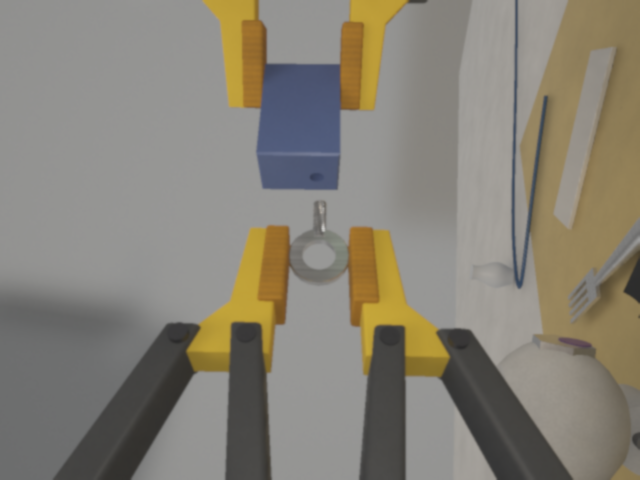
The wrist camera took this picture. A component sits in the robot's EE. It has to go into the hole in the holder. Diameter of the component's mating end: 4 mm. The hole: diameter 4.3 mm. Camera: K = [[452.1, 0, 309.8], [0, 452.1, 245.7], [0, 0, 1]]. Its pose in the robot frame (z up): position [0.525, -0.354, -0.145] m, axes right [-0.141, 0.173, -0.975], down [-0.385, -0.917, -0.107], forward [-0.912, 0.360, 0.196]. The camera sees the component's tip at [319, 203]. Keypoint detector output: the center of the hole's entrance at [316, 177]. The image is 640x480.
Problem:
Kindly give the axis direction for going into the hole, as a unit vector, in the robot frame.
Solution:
[-0.10, 0.98, 0.16]
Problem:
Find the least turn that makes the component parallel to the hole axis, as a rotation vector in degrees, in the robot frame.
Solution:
[0, 0, 0]
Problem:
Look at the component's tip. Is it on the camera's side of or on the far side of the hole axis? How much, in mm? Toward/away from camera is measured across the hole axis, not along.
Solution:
Far side, 3.3 mm
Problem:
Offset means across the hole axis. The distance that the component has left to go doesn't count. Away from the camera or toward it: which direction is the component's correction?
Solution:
Toward the camera.
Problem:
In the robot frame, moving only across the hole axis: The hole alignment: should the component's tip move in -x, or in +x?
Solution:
+x
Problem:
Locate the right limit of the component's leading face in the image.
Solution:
[326, 203]
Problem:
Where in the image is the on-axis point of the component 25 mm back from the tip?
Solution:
[318, 280]
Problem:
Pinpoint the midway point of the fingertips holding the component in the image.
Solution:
[319, 240]
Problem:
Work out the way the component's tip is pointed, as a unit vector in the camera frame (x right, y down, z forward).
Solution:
[0.02, -0.88, 0.48]
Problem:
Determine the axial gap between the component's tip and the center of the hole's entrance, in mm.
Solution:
7.0 mm
